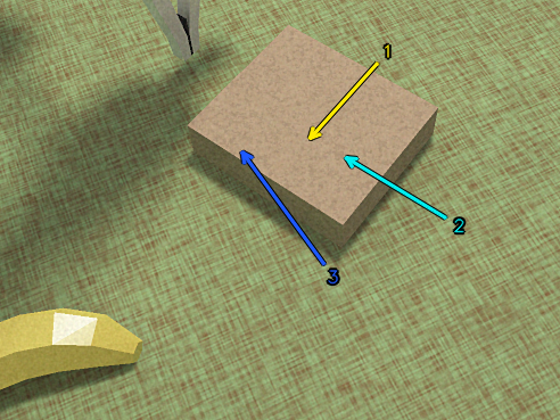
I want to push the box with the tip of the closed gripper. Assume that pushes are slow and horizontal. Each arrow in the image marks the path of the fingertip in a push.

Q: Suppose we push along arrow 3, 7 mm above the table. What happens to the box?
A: It slides, and turns clockwise by about 10° (seen from above).
